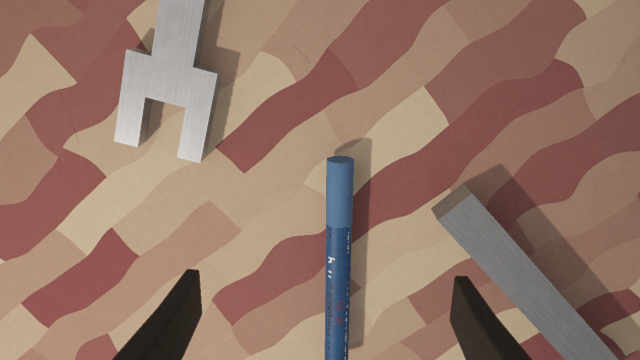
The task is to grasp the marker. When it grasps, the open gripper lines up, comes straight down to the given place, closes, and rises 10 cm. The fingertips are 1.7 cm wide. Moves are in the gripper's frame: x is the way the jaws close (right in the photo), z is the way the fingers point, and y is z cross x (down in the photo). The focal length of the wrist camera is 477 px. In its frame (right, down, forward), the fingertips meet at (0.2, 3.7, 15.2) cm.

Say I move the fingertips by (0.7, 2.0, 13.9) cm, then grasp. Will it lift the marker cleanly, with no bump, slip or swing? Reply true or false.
true

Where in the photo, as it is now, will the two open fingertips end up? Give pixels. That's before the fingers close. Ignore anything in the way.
(272, 199) and (404, 202)

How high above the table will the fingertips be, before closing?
0.5 cm
